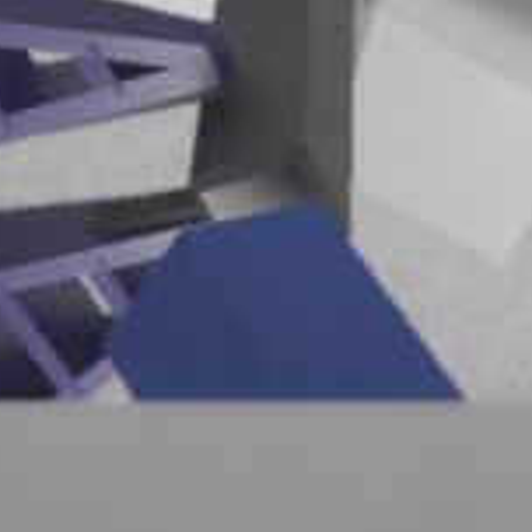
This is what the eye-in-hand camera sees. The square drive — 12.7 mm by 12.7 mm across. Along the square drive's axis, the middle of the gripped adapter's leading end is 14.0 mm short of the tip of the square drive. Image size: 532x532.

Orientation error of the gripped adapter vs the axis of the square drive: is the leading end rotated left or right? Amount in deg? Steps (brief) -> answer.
Leading end at [236, 309]
10 mm back along its center line: [284, 384]
If it were straight, that would be at [228, 387]
The difference has a component of 56.0 px right
At about 11.61 px/mm, that's 56.0 / 11.61 = 4.8 mm
Its rear end leans asin(4.8 / 10) = 29° that way, so its leading end points left
Final answer: 29° left

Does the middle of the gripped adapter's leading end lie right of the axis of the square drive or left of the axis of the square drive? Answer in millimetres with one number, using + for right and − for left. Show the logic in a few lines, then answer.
Leading end at [236, 309], square drive at [269, 217]
Gap along the axis ≈ 14.0 mm
Pushed straight on, it lands at [245, 213]
Its miss has a component of 24.4 px left
Scale that way ≈ 10.29 px/mm
Offset = 24.4 / 10.29 = 2.4 mm
Final answer: -2.4

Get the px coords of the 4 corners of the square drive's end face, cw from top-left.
[197, 192], [298, 160], [340, 242], [243, 271]

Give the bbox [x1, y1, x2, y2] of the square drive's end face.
[197, 160, 340, 271]

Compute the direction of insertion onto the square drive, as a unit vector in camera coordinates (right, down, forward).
[0.02, -0.72, 0.70]
